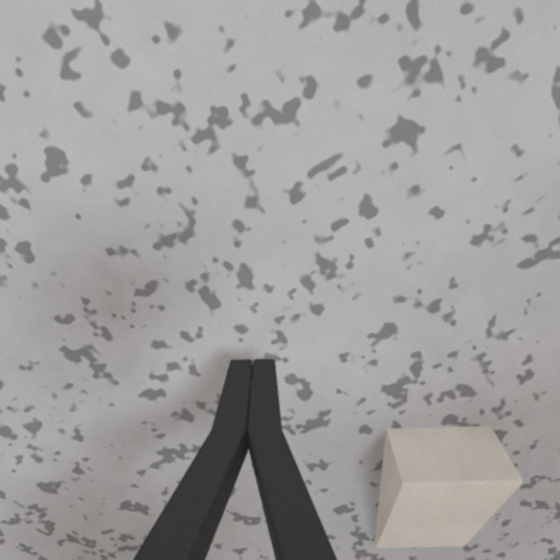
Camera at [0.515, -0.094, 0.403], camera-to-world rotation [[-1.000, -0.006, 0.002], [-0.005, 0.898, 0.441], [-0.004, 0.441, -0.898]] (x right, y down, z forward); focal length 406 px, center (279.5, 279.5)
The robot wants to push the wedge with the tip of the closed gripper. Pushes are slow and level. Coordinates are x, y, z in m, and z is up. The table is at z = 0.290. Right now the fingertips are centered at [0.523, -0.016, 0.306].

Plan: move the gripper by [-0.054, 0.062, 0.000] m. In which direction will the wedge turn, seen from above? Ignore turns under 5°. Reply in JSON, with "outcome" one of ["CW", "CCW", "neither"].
{"outcome": "neither"}

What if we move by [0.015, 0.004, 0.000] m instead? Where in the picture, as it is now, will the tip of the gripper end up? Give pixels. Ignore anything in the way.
[203, 382]
